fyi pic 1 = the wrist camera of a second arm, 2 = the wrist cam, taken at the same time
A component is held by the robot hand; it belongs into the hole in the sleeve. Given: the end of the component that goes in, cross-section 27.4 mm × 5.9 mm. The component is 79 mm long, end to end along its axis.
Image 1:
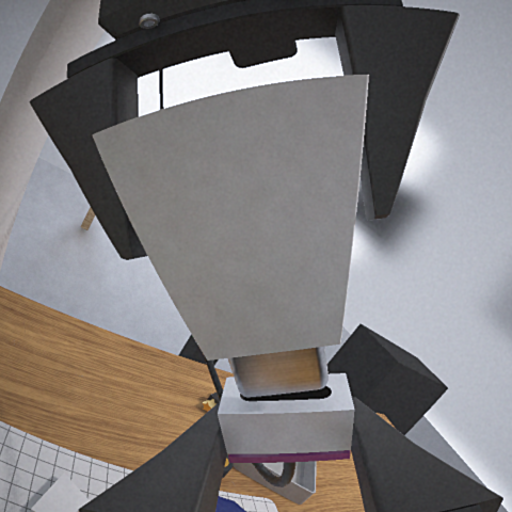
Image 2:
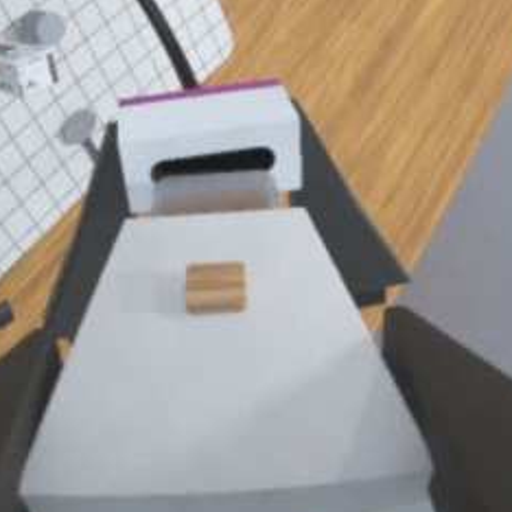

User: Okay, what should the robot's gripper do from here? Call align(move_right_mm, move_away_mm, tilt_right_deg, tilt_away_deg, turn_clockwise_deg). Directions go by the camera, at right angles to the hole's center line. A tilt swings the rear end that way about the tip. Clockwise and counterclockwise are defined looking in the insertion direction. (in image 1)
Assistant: align(0.5, 2.0, 7, 4, -1)
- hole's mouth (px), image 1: (285, 393)
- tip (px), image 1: (283, 387)
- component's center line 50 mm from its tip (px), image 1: (247, 221)
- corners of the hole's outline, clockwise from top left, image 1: (241, 387), (329, 384), (332, 398), (239, 401)
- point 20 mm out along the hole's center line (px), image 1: (281, 337)
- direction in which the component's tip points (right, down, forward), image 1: [0.13, 0.86, 0.50]
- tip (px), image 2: (214, 183)
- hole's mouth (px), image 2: (213, 166)
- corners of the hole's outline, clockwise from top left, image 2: (148, 161), (274, 144), (275, 171), (153, 189)
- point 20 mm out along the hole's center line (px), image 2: (225, 217)
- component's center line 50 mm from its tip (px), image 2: (221, 363)
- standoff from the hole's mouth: 3.9 mm
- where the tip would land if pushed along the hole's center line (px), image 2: (212, 174)
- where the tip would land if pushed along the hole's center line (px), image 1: (284, 397)

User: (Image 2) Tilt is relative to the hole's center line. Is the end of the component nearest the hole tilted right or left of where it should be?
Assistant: right

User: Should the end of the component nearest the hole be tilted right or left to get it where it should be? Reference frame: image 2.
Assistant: left
